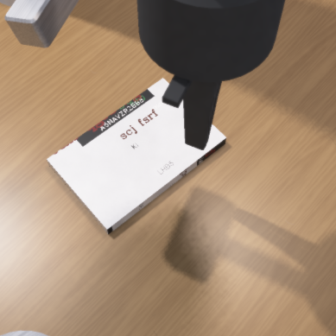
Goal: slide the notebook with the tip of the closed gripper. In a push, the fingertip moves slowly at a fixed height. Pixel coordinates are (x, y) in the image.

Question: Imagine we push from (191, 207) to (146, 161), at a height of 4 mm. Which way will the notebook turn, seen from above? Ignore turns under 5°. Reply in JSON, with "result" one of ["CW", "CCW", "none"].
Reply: {"result": "none"}
